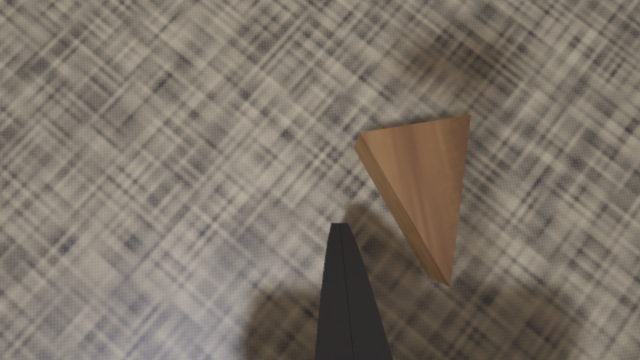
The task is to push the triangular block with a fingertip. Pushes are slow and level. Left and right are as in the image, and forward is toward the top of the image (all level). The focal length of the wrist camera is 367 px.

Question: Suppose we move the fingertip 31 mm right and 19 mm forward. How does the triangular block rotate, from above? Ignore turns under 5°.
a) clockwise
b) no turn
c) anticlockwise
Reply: b

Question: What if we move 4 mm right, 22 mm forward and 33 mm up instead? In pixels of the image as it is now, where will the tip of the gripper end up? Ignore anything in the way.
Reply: (359, 160)

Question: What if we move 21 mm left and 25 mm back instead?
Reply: (285, 296)
